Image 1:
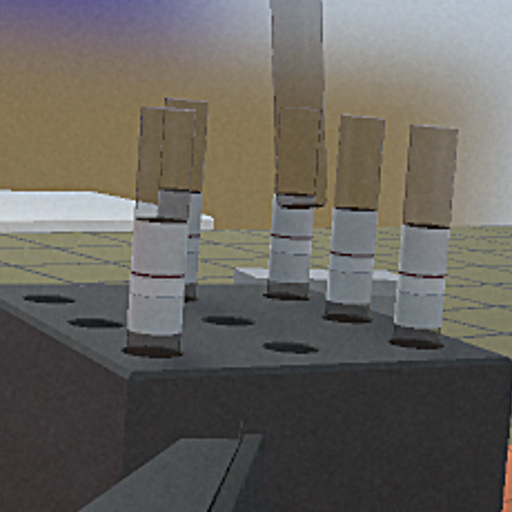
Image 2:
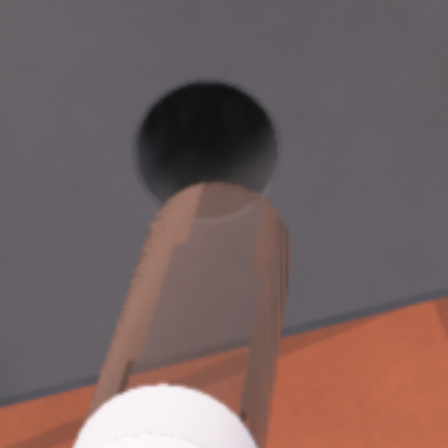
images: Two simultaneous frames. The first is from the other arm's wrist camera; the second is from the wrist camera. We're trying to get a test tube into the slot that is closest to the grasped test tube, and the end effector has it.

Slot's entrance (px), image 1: x=291, y=347
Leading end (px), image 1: x=301, y=206
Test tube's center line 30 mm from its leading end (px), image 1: x=297, y=40
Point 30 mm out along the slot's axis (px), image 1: x=304, y=186
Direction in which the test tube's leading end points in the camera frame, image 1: [0.01, 0.99, 0.16]
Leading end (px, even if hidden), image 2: x=219, y=248
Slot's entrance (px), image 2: x=207, y=151
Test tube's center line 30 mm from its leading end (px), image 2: x=180, y=414
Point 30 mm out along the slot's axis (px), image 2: x=222, y=272
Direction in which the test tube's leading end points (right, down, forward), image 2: [0.13, -0.26, 0.96]
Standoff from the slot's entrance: 26.3 mm
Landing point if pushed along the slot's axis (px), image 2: x=206, y=145
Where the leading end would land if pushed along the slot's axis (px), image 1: x=291, y=347
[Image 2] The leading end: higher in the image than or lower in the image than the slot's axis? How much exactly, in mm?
Higher, 0.5 mm
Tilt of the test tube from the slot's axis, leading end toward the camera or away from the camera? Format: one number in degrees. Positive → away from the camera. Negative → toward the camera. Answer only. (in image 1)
+1
